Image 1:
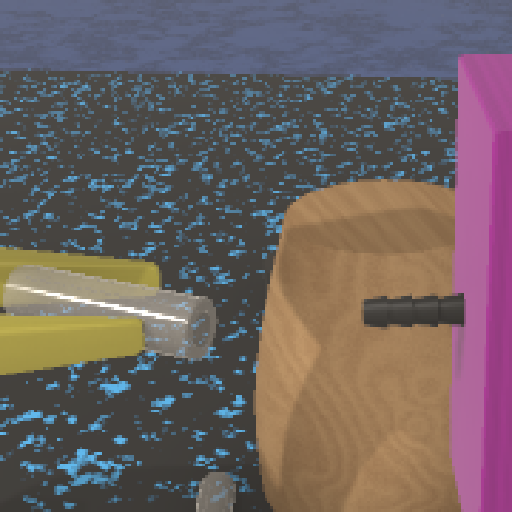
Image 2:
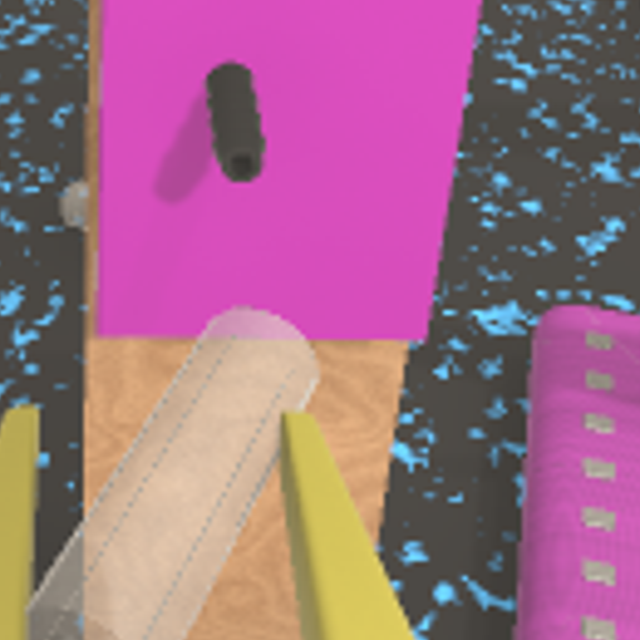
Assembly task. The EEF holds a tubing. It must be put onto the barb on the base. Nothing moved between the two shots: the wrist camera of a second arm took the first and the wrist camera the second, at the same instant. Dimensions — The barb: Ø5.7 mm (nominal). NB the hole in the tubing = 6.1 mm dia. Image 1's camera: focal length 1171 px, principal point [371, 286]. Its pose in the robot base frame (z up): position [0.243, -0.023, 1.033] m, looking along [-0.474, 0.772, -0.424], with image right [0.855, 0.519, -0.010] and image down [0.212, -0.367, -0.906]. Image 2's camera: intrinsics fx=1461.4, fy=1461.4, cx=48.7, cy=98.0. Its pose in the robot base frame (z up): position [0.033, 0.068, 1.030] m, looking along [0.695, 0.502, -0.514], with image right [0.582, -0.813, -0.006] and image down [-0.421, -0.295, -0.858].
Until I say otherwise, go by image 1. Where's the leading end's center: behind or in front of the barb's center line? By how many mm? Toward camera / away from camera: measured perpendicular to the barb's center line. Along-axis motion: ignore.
1.4 mm behind

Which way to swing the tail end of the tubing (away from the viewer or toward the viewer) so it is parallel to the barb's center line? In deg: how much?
23 degrees toward

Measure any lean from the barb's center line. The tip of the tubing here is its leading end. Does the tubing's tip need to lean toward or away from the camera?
It needs to lean away from the camera.

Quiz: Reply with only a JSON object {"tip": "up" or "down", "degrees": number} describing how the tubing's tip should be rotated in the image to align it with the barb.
{"tip": "up", "degrees": 11}
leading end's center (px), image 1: [202, 329]
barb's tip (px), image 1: [363, 312]
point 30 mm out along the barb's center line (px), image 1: [184, 317]
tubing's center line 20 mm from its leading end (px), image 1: [102, 309]
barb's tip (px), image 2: [241, 165]
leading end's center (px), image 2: [261, 356]
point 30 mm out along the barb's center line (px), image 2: [270, 355]
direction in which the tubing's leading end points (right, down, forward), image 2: [0.45, -0.45, 0.77]
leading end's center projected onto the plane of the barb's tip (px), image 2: [237, 184]
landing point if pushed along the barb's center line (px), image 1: [363, 324]

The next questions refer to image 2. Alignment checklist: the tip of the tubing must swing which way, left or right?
left

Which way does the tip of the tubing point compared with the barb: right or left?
Right

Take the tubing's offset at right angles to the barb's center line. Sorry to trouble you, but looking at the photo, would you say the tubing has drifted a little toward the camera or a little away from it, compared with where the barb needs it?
away
